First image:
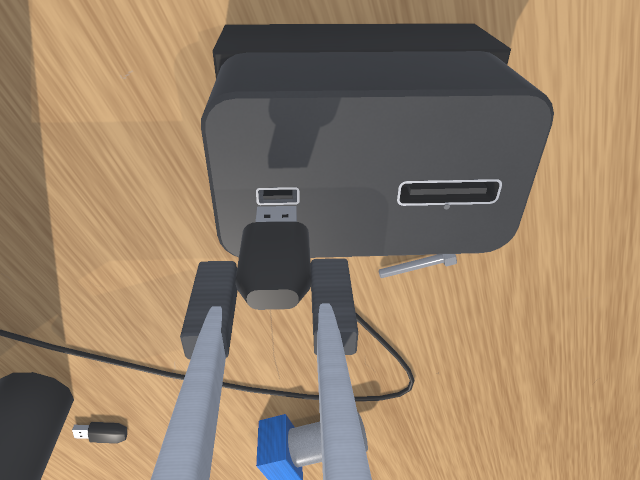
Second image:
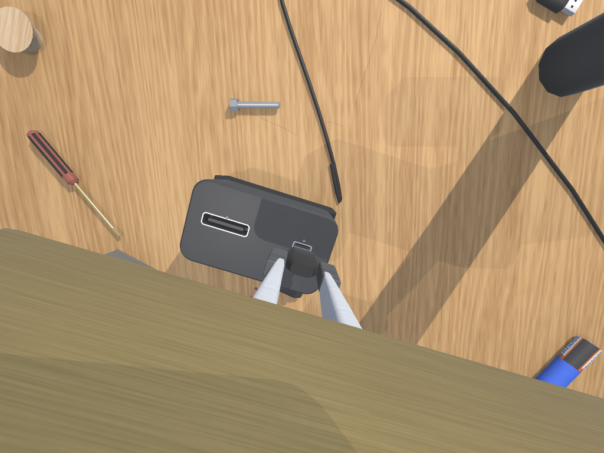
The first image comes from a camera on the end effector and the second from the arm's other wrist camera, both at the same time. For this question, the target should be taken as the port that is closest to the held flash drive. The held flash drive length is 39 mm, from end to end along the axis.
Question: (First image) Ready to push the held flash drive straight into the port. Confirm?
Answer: Yes. It's lined up and straight, so slide it straight in.
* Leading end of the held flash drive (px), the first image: (277, 211)
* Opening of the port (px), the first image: (277, 196)
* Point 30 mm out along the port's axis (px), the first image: (276, 253)
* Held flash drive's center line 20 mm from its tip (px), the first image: (275, 252)
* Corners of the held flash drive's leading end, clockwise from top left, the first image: (257, 206), (296, 205), (296, 217), (258, 218)
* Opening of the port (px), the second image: (301, 247)
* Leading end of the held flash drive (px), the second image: (301, 251)
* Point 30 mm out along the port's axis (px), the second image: (301, 260)
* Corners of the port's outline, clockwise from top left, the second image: (294, 242), (311, 247), (309, 253), (292, 248)
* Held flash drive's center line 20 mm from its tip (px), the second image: (301, 260)
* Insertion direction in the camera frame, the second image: [0.01, -0.17, 0.98]
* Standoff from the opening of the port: 9.4 mm
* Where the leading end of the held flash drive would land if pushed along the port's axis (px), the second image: (301, 247)
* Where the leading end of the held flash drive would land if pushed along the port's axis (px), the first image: (277, 196)
